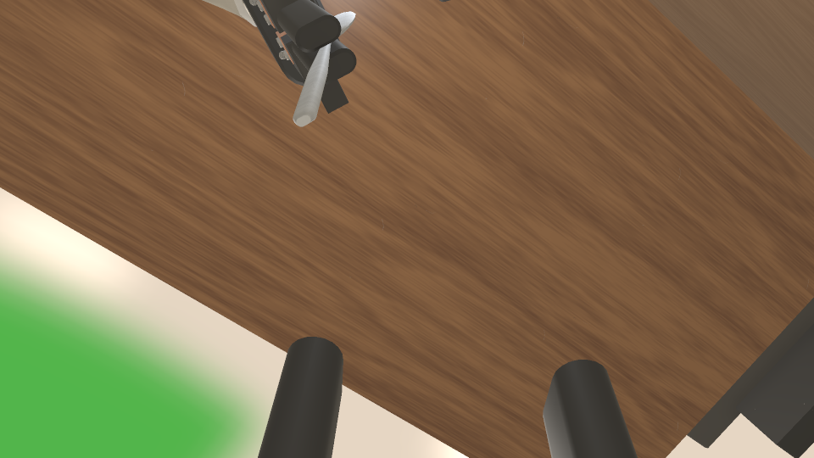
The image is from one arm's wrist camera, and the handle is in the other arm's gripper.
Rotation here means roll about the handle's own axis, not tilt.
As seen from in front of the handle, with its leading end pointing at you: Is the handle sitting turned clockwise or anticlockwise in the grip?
Anticlockwise

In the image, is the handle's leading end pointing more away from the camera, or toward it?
Toward

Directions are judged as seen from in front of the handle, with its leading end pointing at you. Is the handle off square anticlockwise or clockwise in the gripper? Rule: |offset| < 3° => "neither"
Anticlockwise
